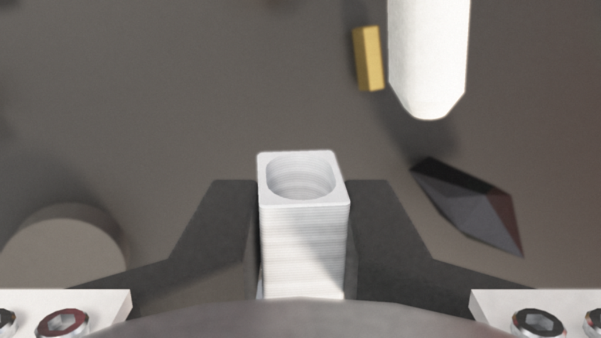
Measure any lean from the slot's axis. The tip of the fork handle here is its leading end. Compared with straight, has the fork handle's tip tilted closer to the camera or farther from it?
Farther from the camera.
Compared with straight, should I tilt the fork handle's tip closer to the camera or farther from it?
Closer to the camera.
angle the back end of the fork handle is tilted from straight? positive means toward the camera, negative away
+2°
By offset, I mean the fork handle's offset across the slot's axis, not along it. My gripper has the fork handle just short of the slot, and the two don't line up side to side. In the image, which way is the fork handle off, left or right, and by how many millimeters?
Right, 21.1 mm
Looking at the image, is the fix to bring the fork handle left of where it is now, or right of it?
The fix is to bring it left.
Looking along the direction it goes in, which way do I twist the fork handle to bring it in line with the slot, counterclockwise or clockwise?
Twist it 6° clockwise.
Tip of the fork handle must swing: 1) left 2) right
1
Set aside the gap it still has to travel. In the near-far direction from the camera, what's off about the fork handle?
It's too near the camera.
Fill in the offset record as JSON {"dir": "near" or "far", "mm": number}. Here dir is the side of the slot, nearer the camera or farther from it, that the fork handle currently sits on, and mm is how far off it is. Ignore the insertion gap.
{"dir": "near", "mm": 5.4}
